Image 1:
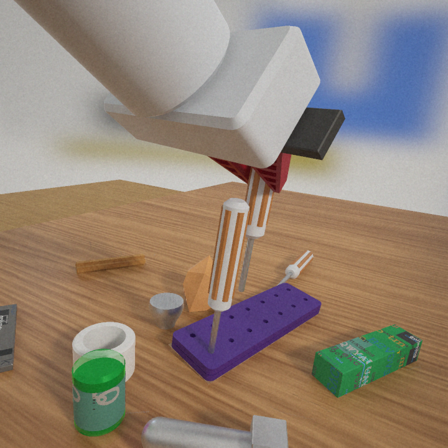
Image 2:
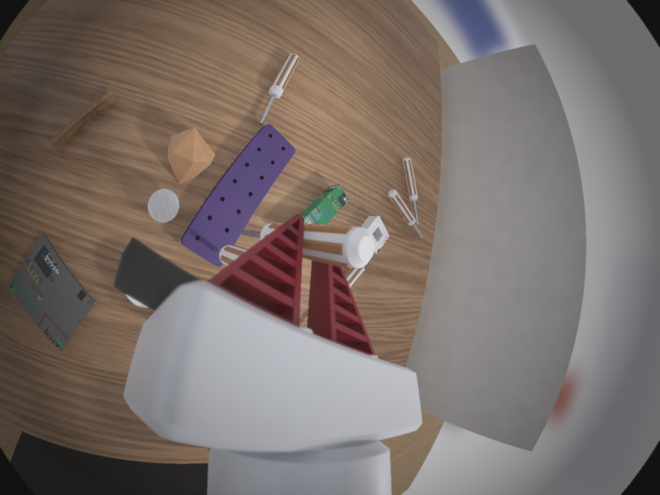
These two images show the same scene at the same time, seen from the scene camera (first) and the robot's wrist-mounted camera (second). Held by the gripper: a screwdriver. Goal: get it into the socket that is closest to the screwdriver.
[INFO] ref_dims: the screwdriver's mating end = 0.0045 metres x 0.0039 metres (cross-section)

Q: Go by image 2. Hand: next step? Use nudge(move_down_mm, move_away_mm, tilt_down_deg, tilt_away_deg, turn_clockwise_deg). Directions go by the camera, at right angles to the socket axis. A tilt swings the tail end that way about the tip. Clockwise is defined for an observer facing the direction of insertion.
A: nudge(-0.1, 0.1, 0, 0, 0)
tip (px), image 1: (240, 290)
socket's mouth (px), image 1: (231, 340)
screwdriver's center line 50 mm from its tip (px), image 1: (253, 224)
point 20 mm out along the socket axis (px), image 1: (235, 317)
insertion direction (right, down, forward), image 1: [-0.15, 0.93, 0.34]
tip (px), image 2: (243, 232)
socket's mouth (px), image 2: (226, 230)
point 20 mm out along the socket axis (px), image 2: (234, 231)
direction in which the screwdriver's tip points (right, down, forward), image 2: [-0.67, -0.09, 0.74]
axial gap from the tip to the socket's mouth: 43 mm
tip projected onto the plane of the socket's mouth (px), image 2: (226, 230)
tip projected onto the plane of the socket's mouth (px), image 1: (231, 340)
